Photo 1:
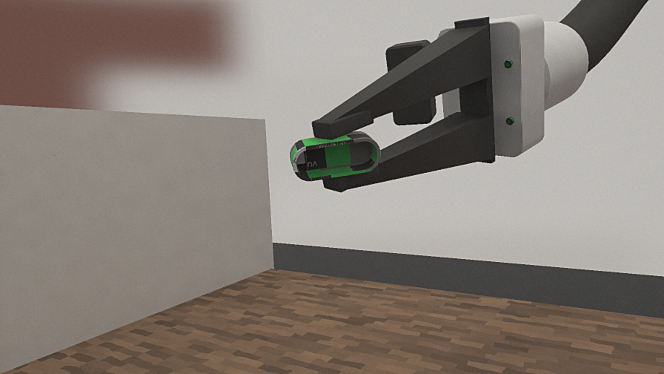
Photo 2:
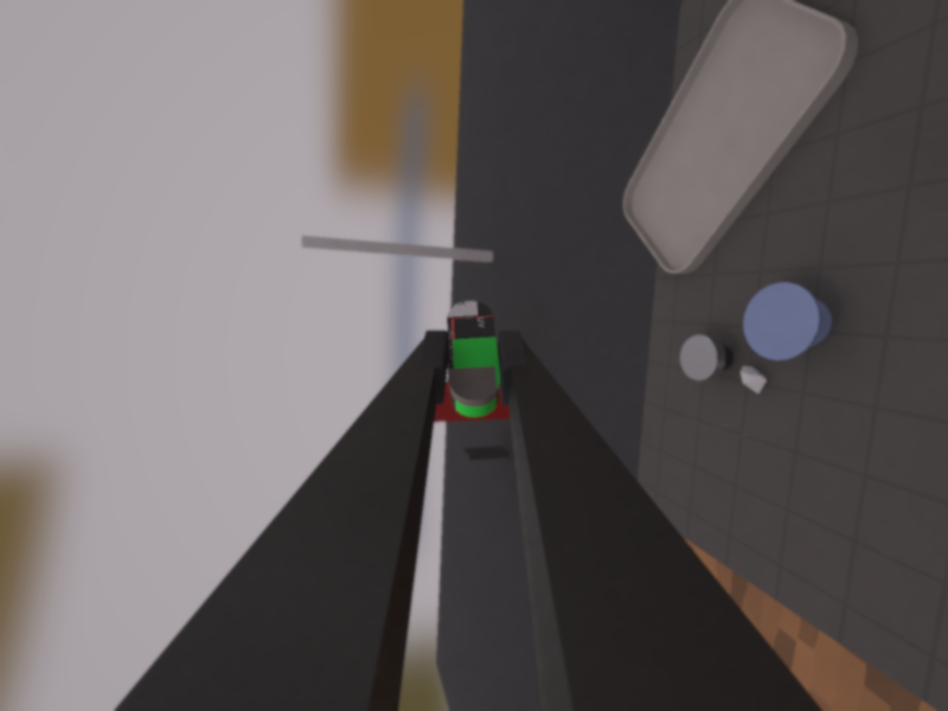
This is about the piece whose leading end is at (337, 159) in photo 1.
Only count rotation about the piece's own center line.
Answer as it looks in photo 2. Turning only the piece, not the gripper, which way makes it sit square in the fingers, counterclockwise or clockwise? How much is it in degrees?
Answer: 4° clockwise

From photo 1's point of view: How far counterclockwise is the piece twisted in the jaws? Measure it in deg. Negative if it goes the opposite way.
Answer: -4

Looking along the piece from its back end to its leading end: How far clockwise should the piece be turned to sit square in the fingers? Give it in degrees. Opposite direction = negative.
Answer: 4

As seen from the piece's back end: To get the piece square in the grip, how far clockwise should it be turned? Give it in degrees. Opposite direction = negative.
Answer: 4
